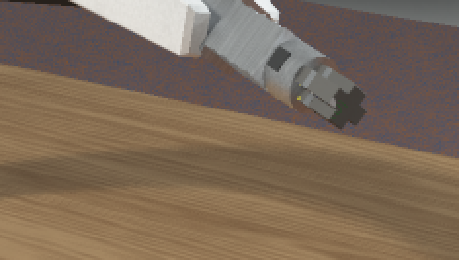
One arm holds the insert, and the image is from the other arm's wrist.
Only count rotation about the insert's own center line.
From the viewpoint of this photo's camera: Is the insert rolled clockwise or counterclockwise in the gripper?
Clockwise
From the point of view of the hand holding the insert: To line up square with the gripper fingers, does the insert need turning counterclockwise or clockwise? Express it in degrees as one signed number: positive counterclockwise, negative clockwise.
-31.7
